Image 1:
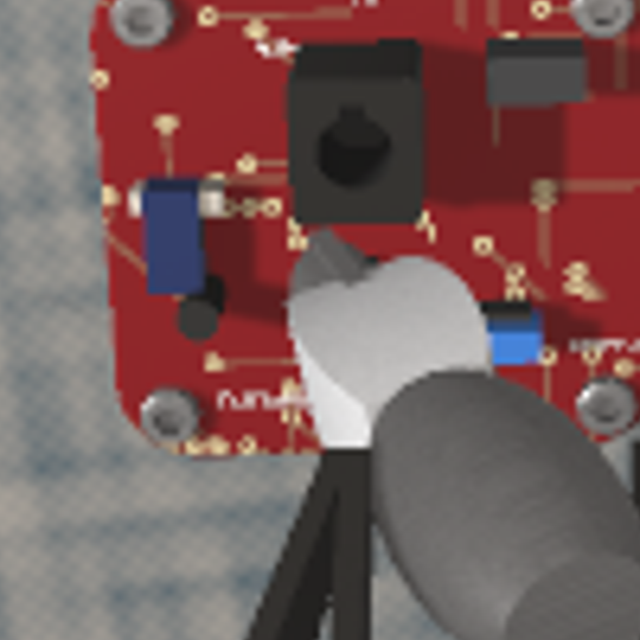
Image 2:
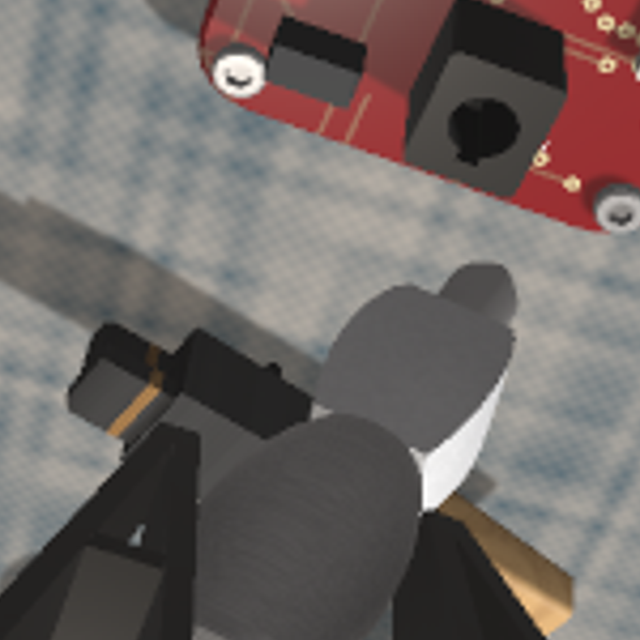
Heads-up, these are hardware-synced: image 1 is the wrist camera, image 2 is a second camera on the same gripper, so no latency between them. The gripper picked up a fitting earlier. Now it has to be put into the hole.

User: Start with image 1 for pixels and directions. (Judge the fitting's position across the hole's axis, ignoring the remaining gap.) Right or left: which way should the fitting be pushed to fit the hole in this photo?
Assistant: It should be pushed to the right.
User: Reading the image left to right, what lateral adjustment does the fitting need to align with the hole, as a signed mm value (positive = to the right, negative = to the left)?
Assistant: +1.3 mm
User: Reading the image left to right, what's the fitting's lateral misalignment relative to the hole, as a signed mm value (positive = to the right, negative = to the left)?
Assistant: -1.3 mm
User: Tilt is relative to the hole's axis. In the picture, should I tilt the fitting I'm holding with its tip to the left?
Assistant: No
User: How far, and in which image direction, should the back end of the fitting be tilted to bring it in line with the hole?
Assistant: 20° to the left
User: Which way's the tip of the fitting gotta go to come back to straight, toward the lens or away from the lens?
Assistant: Toward
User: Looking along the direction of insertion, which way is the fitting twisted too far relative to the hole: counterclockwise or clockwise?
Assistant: counterclockwise
